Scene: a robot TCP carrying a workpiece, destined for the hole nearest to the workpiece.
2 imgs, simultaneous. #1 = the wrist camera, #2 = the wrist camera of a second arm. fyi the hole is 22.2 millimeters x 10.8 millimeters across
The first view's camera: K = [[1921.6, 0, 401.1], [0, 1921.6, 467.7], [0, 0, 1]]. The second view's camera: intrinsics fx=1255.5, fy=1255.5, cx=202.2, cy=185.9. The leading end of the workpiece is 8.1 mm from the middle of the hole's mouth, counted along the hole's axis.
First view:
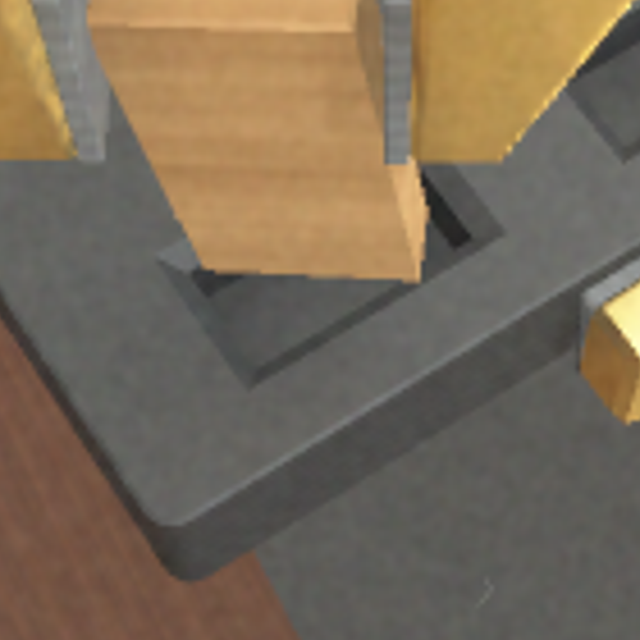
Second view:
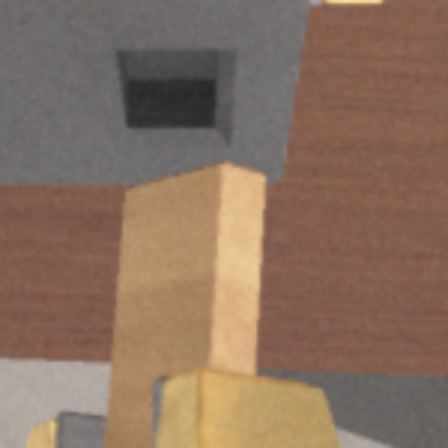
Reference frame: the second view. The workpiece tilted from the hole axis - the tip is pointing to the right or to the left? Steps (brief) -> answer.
Tip at (193, 179)
20 mm back along its center line: (181, 356)
If it were straight, that would be at (193, 352)
The difference has a component of 11.7 px to the left
At about 9.27 px/mm, that's 11.7 / 9.27 = 1.3 mm
Its tail end leans asin(1.3 / 20) = 4° that way, so its tip points to the right
Final answer: Right
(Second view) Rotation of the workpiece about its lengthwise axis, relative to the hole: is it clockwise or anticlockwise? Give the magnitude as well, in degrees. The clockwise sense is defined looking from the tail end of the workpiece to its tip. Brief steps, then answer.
Across its tip, its midline runs from (175, 174) to (211, 184)
Matched to the hole, that would run from (170, 178) to (216, 181)
So it's rolled about 40° clockwise
Final answer: Clockwise, 40°
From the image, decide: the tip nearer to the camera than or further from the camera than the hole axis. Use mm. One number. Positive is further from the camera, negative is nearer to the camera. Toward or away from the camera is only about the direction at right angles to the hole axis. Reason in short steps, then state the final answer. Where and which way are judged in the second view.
The second view: tip at (193, 179), hole at (168, 103)
The first view: tip at (316, 243), hole at (330, 244)
Let g be the gap along the axis, d the offset away from the second view's camera, and s the offset to the right in the second view
s ≈ 2.9 mm
In the second view it looks 8.5 mm out along the axis: 0.9 g + 0.43 d = 8.5
In the first view it looks -1.1 mm across the axis (right is positive): -0.88 d + 0.48 s = -1.1
Solving: g = 8.1 mm, d = 2.8 mm
Final answer: 2.8
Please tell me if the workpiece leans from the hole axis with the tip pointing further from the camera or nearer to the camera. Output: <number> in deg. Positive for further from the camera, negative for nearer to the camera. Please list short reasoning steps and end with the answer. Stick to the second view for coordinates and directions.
If it were straight, the workpiece would be seen about 68° from end-on
It's seen about 74° from end-on
Its tail end leans 74 - 68 = 6° further from the camera, so its tip points nearer to the camera
Final answer: -6
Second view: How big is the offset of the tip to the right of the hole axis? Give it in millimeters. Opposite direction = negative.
2.9
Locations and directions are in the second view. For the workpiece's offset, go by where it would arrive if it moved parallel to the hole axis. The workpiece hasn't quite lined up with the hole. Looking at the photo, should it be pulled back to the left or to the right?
It should be pulled back to the left.
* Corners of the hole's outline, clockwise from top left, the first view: (185, 262), (403, 134), (474, 227), (253, 360)
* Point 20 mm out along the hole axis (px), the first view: (322, 124)
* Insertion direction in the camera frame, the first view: [-0.01, 0.34, 0.94]
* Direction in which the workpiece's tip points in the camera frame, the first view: [0.12, 0.34, 0.93]
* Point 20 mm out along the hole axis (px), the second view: (166, 272)
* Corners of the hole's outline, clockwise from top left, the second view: (114, 58), (217, 58), (215, 142), (126, 142)
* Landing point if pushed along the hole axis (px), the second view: (193, 114)
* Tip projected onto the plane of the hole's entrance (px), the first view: (320, 287)
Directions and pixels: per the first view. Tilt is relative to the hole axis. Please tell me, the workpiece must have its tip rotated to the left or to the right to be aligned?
To the left.
